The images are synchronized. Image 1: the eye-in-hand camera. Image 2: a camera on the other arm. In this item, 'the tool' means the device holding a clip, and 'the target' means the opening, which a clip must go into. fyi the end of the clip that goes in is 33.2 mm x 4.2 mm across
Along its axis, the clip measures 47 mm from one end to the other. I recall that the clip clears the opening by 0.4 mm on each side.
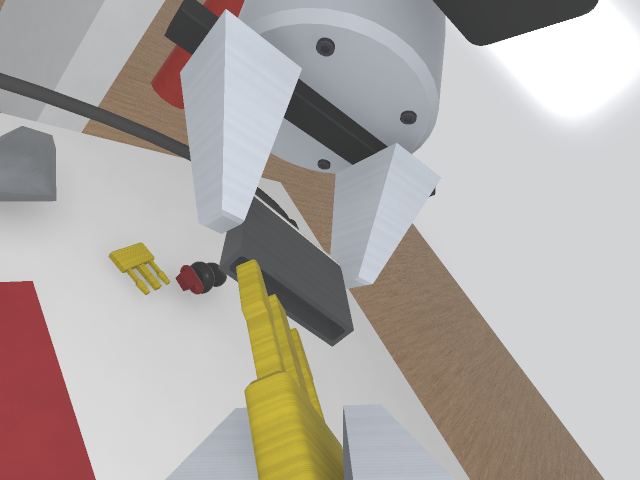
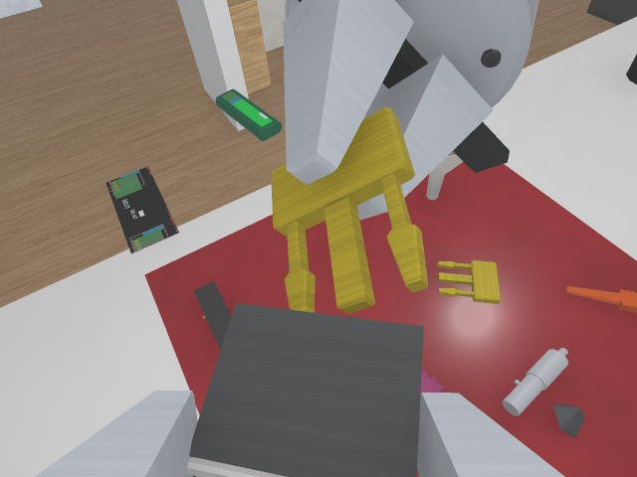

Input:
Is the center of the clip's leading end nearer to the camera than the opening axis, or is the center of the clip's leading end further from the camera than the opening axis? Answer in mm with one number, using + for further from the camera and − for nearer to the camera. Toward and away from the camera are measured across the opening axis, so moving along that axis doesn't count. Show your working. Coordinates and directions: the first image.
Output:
The first image: leading end at (270, 304), opening at (290, 301)
The second image: leading end at (356, 307), opening at (327, 321)
Let g be the gap along the axis, d the offset away from the first image's camera, and s the offset to the right in the first image
s ≈ -4.5 mm
In the first image it looks 0.4 mm out along the axis: 0.64 g + 0.77 d + 0.03 s = 0.4
In the second image it looks 3.9 mm out along the axis: 0.93 g - 0.31 d + 0.2 s = 3.9
Solving: g = 4.2 mm, d = -2.8 mm
Answer: -2.8
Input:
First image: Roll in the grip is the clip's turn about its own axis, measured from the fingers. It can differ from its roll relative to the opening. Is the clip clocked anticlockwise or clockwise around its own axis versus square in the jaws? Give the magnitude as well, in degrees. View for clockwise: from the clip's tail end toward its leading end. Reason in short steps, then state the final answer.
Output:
Across its leading end, its midline runs from (262, 307) to (279, 300)
Square in the fingers, that would run from (261, 306) to (280, 302)
So it's rolled about 15° anticlockwise
Answer: anticlockwise, 15°
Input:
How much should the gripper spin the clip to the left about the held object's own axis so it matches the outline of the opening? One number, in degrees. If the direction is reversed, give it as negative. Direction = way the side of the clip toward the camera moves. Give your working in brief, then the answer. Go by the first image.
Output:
Across its leading end, its midline runs from (262, 307) to (279, 300)
Matched to the opening, that would run from (264, 309) to (277, 298)
So it's rolled about 27° to the right
Answer: 27
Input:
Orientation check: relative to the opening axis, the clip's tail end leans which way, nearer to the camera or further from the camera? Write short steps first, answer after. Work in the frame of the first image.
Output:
If it were straight, the clip would be seen about 40° from end-on
It's seen about 51° from end-on
Its tail end leans 51 - 40 = 11° further from the camera, so its leading end points nearer to the camera
Answer: further
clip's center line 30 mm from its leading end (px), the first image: (304, 436)
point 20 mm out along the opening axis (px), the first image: (292, 368)
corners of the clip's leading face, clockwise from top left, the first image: (235, 266), (254, 258), (299, 334), (283, 340)
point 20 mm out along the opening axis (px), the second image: (342, 239)
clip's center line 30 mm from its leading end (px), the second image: (338, 194)
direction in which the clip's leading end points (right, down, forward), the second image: [0.09, 0.83, -0.56]
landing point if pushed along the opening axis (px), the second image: (353, 327)
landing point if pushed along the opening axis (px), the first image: (271, 292)
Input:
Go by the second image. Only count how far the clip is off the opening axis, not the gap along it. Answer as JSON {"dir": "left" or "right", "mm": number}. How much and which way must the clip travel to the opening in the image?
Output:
{"dir": "left", "mm": 5.3}
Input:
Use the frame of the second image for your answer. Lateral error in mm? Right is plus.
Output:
5.3 mm
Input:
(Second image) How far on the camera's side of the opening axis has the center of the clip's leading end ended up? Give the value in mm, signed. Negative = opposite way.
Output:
-0.2
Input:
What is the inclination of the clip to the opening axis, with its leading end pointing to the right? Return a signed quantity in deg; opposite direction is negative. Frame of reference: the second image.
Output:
16
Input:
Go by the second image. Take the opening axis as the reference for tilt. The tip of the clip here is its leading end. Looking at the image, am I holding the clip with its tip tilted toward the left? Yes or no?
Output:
No
